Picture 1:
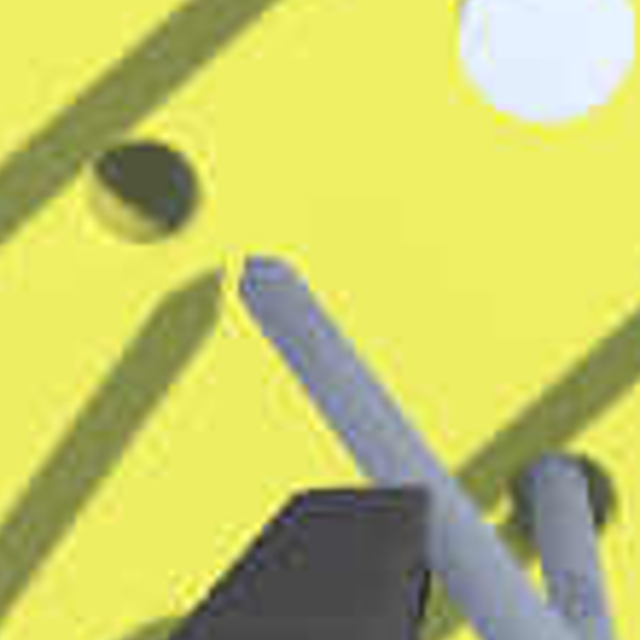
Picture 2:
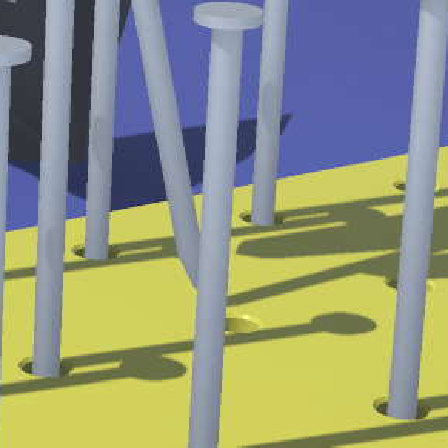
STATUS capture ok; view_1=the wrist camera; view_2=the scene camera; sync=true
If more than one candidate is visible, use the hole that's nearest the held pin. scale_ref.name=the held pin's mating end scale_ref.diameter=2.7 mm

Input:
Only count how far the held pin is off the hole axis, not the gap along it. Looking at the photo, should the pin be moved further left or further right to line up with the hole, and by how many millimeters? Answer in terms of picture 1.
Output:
Further left, 4.9 mm
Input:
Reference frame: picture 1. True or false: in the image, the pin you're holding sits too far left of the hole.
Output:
False
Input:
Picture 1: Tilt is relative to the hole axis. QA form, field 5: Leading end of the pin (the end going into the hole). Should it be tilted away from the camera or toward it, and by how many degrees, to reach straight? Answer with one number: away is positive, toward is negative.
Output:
-2°
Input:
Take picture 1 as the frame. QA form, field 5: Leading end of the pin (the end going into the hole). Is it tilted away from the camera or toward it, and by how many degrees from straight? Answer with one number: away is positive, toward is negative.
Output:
2°
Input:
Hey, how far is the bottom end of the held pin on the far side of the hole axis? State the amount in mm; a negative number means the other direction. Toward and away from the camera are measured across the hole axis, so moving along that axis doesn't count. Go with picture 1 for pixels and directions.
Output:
+1.9
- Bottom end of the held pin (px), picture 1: (249, 259)
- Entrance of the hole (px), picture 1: (140, 196)
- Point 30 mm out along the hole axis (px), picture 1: (114, 439)
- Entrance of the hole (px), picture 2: (236, 322)
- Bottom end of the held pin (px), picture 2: (196, 288)
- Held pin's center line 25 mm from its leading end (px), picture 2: (155, 61)
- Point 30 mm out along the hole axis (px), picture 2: (253, 45)
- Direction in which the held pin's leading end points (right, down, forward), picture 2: [0.20, 0.96, 0.18]
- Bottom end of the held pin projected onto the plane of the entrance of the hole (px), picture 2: (195, 308)
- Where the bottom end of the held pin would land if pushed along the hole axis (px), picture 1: (249, 243)
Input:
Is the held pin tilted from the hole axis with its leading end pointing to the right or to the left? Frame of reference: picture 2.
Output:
Right
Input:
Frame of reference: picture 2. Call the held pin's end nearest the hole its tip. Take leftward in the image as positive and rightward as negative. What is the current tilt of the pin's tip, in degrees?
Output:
-13°
